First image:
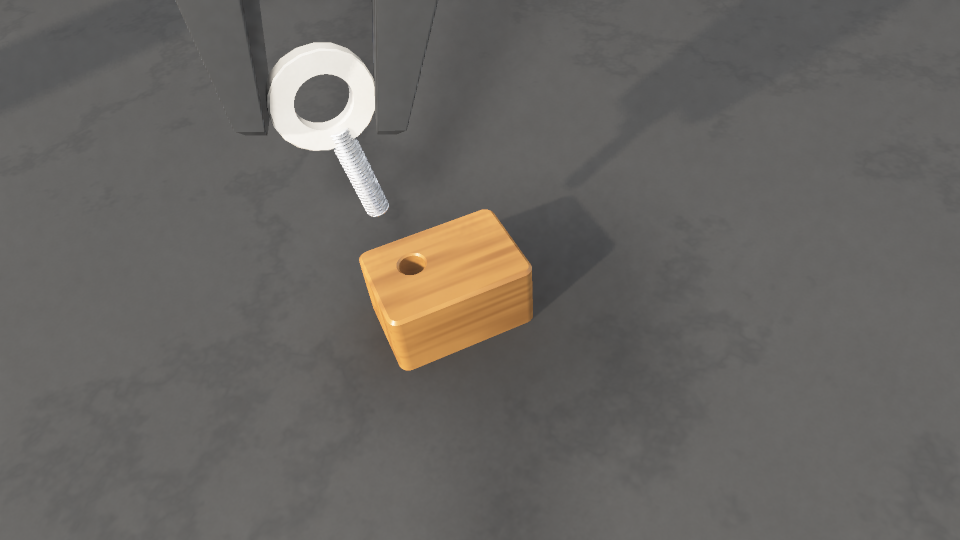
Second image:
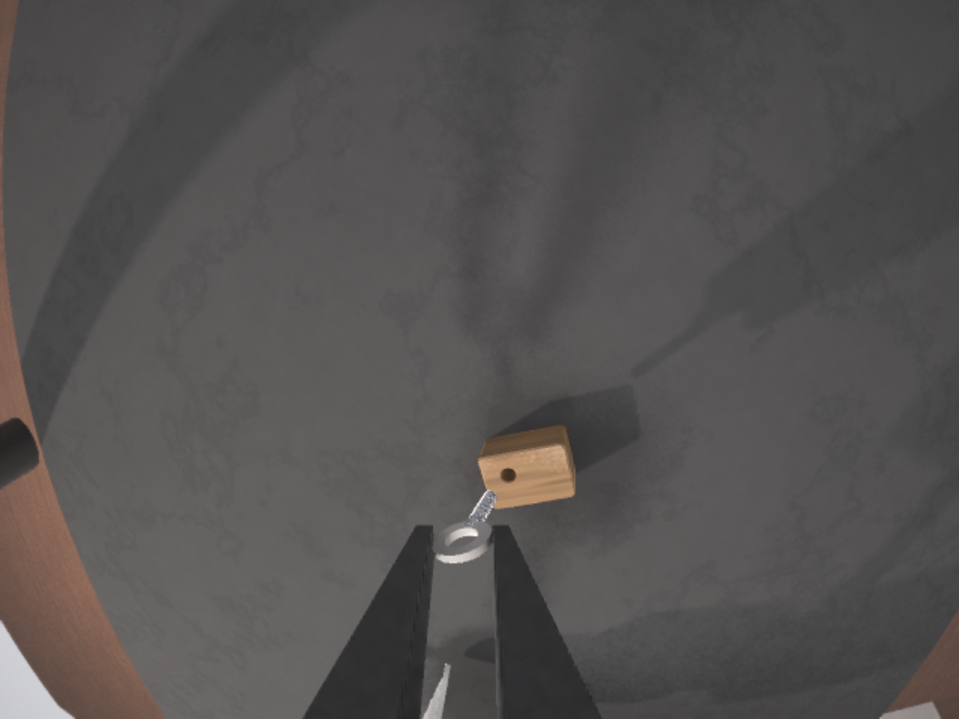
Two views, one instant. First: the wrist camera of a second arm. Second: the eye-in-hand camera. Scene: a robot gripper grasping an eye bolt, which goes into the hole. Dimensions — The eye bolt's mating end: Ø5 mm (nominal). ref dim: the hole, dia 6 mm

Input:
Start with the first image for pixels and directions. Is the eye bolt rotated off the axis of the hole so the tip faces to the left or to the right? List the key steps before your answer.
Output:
Tip at [378, 208]
30 mm back along its center line: [317, 89]
If it were straight, that would be at [346, 81]
The difference has a component of 30.1 px to the left
At about 5.76 px/mm, that's 30.1 / 5.76 = 5.2 mm
Its rear end leans asin(5.2 / 30) = 10° that way, so its tip points to the right
Answer: right
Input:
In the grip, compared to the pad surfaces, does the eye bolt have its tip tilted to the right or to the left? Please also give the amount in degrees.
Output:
right, 20°
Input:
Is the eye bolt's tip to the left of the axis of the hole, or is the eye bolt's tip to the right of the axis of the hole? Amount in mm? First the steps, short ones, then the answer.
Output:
Tip at [378, 208], hole at [411, 263]
Gap along the axis ≈ 17.0 mm
Pushed straight in, it lands at [392, 264]
Its miss has a component of 19.1 px to the left
Scale that way ≈ 4.44 px/mm
Offset = 19.1 / 4.44 = 4.3 mm
Answer: left, 4.3 mm
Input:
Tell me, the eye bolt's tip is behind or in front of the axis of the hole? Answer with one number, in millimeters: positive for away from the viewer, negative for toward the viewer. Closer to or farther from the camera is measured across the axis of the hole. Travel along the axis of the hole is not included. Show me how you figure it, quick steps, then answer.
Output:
The first image: tip at [378, 208], hole at [411, 263]
The second image: tip at [490, 496], hole at [508, 475]
Let g be the gap along the axis, d the offset away from the first image's camera, and s the offset to the right in the first image
s ≈ -4.3 mm
In the first image it looks 12.7 mm out along the axis: 0.7 g + 0.72 d + 0.01 s = 12.7
In the second image it looks 8.6 mm out along the axis: 0.51 g - 0.83 d - 0.23 s = 8.6
Solving: g = 16.9 mm, d = 1.2 mm
Answer: 1.2
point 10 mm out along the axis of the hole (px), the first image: [404, 232]
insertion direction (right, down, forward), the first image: [0.08, 0.68, 0.73]
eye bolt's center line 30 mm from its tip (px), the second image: [460, 545]
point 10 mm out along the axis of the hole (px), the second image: [505, 488]
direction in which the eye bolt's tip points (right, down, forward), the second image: [0.34, -0.29, 0.90]
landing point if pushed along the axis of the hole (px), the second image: [497, 472]
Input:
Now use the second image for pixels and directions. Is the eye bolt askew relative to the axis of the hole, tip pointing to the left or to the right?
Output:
right
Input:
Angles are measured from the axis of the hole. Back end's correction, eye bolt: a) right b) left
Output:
a
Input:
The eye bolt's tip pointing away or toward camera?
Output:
toward
